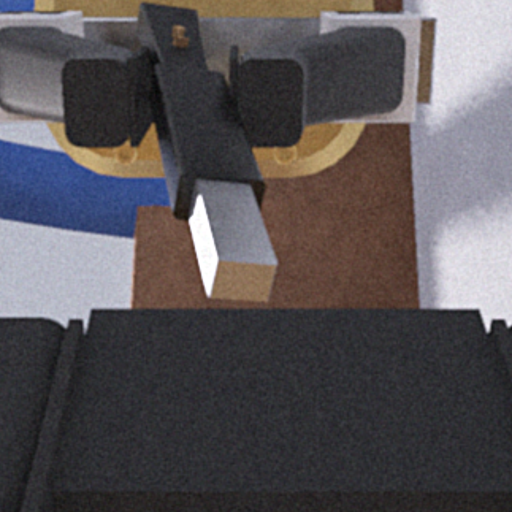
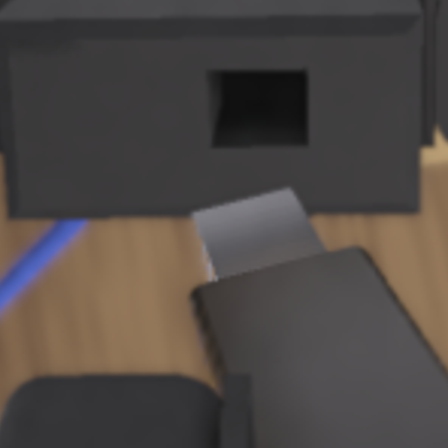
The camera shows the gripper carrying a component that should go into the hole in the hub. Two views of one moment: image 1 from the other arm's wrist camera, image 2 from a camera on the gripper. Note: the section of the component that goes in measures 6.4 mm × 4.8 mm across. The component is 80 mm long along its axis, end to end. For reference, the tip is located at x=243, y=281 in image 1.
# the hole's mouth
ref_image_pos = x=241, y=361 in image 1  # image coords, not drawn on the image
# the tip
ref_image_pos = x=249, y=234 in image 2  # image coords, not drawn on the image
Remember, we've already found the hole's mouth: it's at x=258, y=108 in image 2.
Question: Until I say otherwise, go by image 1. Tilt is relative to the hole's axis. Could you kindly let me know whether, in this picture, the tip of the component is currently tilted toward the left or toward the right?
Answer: The tip is tilted toward the right.
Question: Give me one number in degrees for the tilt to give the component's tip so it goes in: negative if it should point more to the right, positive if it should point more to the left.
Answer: +9°
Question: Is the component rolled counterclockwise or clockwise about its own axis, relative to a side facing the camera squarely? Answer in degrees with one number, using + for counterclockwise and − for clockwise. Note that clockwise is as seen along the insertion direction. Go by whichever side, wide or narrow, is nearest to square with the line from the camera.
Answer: 25
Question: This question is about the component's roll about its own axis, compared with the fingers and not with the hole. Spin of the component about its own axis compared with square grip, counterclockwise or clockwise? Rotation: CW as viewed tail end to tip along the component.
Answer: Counterclockwise
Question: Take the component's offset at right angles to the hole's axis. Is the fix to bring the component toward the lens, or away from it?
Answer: Toward the lens, 4 mm.
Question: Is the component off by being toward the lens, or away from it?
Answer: Away from the lens, 4 mm.
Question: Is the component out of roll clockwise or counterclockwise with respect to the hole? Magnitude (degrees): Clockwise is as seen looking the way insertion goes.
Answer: Counterclockwise, 11°
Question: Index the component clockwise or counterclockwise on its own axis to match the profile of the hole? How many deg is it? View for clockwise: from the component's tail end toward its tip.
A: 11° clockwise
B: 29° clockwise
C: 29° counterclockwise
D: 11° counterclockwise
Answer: A
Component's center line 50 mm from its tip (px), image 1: x=187, y=90
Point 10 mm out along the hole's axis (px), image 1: x=241, y=294
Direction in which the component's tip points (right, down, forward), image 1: [0.16, 0.59, -0.79]
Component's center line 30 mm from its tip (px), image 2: x=326, y=395
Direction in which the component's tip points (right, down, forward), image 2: [-0.17, -0.34, 0.92]
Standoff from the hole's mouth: 19 mm
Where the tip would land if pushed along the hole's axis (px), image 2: x=258, y=167
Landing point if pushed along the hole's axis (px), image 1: x=242, y=400
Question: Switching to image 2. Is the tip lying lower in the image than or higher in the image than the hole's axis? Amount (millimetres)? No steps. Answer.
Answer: Lower, 4 mm
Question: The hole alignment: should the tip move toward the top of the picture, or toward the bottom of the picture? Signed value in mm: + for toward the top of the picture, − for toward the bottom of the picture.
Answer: 4
